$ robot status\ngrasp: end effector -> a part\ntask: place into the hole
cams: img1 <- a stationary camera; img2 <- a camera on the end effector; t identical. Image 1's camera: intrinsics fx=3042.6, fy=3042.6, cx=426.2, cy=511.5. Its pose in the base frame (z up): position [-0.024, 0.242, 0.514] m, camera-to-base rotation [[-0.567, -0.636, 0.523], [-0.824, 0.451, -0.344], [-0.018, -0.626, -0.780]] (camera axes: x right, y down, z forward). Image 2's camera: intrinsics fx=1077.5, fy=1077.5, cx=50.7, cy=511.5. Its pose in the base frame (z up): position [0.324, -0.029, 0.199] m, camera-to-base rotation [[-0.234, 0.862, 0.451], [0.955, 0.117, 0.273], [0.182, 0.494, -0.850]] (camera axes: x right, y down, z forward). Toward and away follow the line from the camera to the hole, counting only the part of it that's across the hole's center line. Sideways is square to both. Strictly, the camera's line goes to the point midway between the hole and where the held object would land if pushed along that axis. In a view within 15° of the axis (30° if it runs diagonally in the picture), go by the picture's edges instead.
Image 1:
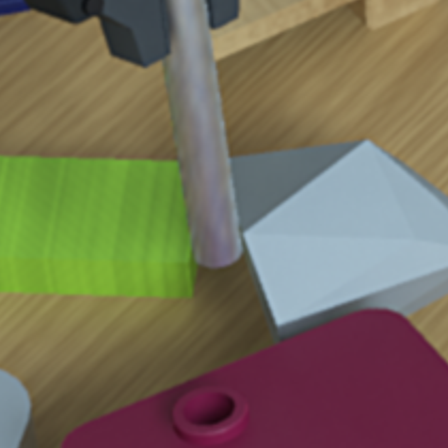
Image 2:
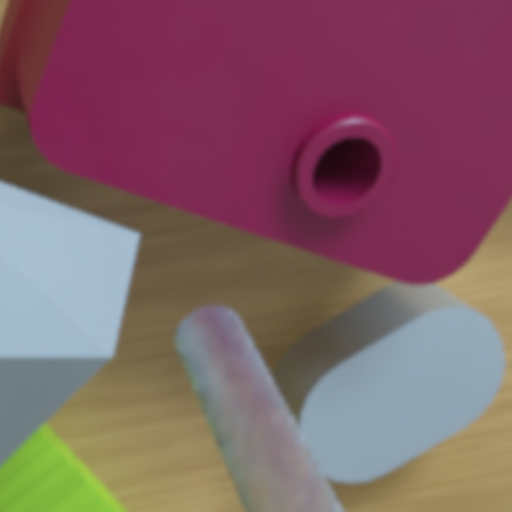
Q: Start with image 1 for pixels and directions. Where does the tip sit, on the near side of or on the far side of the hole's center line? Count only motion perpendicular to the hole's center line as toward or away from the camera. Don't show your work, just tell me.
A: far side
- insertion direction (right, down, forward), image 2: [-0.11, -0.65, 0.75]
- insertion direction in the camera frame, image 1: [0.11, 0.75, 0.66]
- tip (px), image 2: (209, 336)
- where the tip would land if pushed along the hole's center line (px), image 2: (184, 277)
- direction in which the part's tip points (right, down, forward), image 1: [0.07, 0.73, 0.68]
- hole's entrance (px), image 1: (209, 408)

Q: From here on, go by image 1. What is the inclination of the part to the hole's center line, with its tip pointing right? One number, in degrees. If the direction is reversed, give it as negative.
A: -2

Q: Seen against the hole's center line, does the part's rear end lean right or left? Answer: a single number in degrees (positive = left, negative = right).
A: -2
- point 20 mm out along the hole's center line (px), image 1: (193, 332)
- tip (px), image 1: (217, 251)
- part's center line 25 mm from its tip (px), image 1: (202, 155)

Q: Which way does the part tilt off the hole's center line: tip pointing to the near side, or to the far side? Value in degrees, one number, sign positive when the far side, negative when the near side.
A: 2

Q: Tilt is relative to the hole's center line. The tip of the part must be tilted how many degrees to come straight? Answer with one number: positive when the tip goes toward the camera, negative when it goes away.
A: +2°
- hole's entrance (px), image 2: (346, 171)
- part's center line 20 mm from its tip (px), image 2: (243, 407)
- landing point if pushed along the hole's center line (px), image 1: (230, 320)
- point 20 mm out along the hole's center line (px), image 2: (392, 230)
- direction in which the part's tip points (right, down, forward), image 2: [-0.12, -0.61, 0.78]
